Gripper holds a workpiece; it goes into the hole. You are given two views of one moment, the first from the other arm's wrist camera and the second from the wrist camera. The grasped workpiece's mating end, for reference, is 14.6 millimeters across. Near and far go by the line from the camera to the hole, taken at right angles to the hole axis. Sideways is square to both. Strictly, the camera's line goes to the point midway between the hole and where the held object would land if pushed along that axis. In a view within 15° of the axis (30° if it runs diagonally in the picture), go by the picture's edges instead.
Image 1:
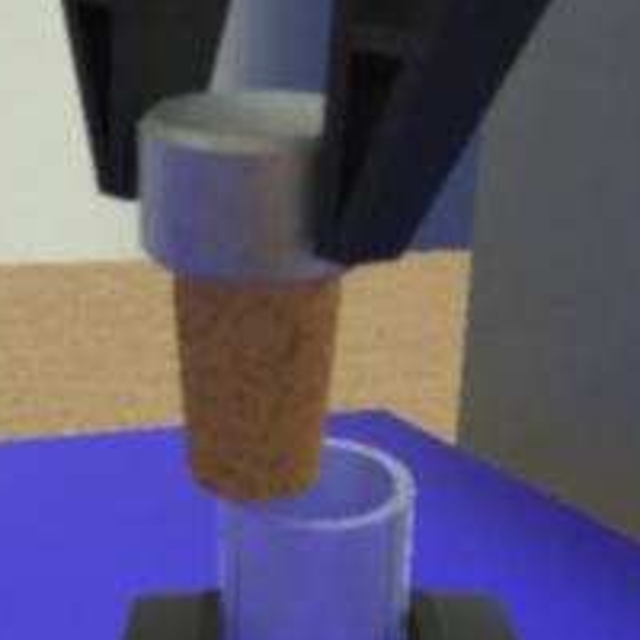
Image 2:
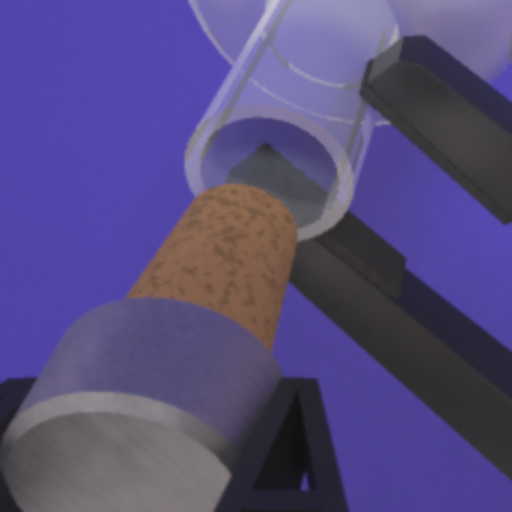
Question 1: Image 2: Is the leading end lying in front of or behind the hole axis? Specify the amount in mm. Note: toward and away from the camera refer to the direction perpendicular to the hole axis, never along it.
6 mm behind
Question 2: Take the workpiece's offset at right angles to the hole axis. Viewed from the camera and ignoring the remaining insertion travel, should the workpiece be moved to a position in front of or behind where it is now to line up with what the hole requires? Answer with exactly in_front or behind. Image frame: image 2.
in_front
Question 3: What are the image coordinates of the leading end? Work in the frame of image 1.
[253, 470]
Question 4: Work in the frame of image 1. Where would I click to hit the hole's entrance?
[316, 480]
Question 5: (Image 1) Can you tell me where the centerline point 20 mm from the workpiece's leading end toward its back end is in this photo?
[257, 262]
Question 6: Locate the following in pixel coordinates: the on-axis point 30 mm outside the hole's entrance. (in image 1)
[326, 168]
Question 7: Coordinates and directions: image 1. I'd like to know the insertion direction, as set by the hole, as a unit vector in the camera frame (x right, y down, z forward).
[-0.01, 0.95, 0.30]
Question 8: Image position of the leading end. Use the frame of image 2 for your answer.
[242, 229]
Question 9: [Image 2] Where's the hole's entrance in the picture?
[269, 176]
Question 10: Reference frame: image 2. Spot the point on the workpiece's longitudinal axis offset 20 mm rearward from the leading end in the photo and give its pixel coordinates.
[180, 367]
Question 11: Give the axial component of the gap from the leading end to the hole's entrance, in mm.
2
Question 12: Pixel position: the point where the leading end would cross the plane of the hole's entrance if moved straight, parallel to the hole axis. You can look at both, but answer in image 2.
[247, 216]
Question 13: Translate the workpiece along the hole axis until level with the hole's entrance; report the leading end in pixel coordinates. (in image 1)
[253, 491]
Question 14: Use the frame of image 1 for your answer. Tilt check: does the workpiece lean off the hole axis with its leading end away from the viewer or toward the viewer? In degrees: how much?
0 deg
